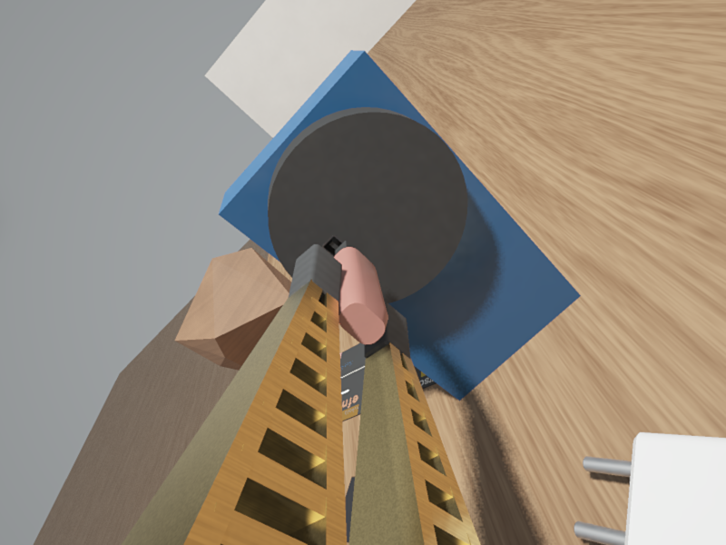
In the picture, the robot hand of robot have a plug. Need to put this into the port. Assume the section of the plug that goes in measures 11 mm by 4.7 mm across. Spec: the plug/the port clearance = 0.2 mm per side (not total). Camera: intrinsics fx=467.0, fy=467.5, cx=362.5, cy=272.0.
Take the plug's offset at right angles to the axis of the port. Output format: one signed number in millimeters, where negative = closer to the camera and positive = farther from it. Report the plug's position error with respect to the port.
-1.8
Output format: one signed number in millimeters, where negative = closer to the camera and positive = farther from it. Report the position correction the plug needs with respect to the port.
1.8
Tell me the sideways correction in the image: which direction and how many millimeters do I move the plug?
Left, 3.0 mm
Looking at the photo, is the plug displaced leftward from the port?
No
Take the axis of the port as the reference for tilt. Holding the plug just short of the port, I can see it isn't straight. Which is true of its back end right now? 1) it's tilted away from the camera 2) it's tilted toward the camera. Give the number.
2
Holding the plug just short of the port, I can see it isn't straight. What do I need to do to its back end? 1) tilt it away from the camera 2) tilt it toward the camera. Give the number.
1
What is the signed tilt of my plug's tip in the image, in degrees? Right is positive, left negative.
5°
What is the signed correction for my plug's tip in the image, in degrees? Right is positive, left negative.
-5°
